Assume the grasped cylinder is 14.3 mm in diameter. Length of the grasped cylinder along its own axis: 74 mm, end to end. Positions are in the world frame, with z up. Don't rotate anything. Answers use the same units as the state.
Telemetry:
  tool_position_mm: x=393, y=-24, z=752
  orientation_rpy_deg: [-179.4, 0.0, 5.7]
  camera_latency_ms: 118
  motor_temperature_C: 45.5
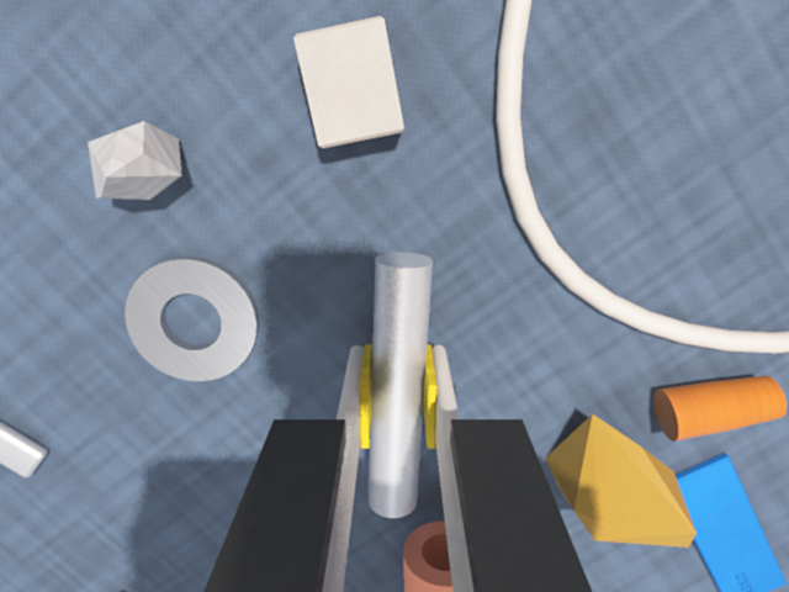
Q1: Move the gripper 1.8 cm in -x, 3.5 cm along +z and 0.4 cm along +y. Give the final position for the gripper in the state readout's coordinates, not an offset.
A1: x=375, y=-20, z=787
